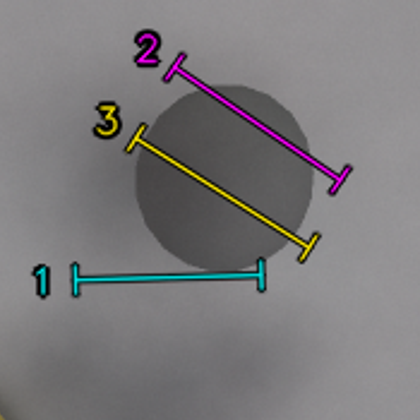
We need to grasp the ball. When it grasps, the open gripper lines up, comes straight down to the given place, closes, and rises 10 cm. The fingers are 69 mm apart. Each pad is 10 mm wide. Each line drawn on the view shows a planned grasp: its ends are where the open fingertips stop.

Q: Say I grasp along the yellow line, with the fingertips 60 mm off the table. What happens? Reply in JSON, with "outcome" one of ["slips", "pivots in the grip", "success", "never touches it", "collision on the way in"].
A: {"outcome": "slips"}
